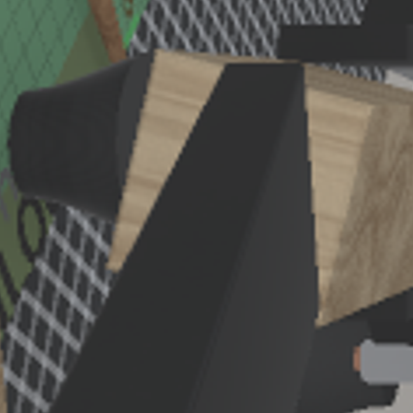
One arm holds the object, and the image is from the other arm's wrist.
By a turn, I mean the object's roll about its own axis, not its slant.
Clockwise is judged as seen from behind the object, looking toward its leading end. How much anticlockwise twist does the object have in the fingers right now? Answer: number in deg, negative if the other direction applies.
14.0
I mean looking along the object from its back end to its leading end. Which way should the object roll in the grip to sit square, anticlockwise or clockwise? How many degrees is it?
Clockwise, 14.0°
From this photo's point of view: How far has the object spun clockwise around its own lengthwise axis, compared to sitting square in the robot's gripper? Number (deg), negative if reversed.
14.0
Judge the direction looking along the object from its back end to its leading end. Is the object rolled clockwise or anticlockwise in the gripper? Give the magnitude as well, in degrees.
Anticlockwise, 14.0°
